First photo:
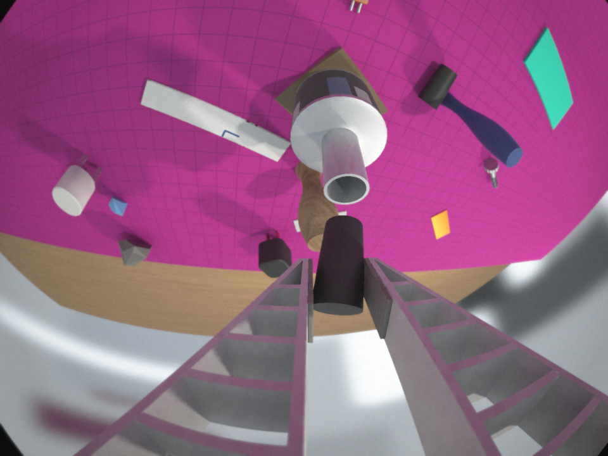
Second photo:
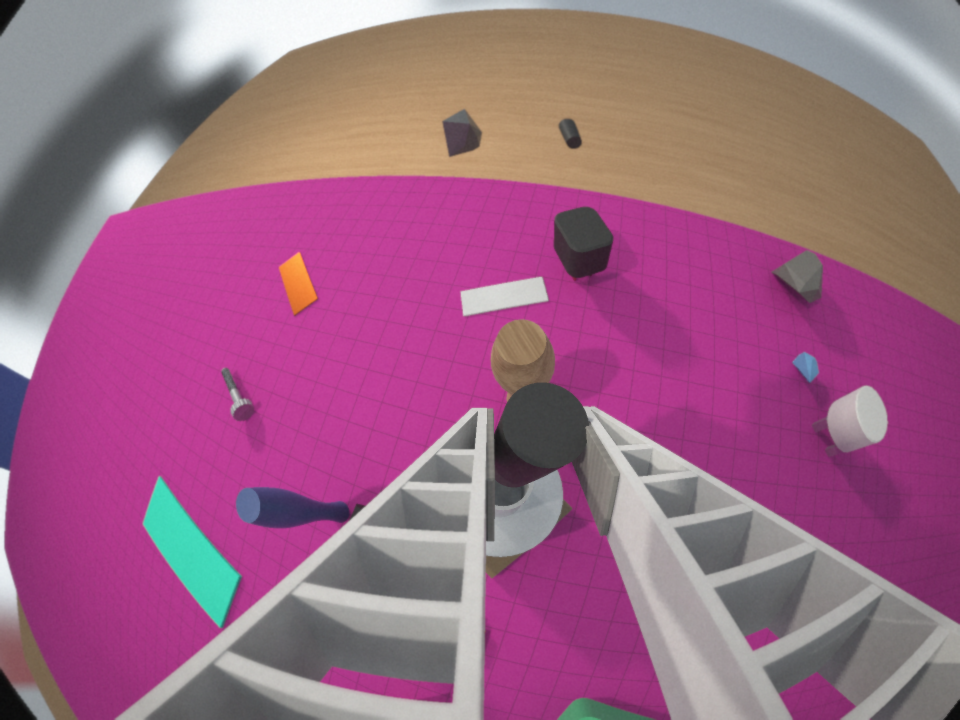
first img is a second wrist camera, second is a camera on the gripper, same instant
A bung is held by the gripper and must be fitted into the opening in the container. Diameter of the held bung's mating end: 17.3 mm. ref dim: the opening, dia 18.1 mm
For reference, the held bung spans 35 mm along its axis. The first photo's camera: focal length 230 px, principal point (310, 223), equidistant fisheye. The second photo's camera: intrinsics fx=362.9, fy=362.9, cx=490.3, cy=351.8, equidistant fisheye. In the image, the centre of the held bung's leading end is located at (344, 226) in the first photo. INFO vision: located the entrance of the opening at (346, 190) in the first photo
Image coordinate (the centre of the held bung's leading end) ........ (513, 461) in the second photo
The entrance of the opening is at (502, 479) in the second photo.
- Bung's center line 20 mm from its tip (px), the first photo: (340, 271)
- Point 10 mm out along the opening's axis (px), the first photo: (348, 207)
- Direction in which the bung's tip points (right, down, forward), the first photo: [0.14, -0.82, 0.55]
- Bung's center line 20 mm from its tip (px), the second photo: (529, 443)
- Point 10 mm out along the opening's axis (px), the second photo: (503, 474)
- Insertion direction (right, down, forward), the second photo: [0.00, 0.50, 0.87]
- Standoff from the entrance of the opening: 0.0178 m
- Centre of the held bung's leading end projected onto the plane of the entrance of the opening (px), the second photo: (510, 472)
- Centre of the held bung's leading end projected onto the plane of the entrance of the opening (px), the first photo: (340, 193)

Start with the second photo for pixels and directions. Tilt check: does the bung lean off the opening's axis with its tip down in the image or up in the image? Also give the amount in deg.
0.2 deg up

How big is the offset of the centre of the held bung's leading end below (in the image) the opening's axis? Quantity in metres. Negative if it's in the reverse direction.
-0.0024

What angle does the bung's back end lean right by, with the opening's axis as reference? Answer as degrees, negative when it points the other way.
8.0

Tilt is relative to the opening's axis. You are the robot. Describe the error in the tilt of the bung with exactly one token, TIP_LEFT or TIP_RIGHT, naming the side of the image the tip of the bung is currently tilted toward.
TIP_LEFT

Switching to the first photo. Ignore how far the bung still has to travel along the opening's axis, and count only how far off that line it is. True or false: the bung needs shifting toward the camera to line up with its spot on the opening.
True

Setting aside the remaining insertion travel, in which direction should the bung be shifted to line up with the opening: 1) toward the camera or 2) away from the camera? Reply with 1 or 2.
1

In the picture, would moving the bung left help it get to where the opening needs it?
No
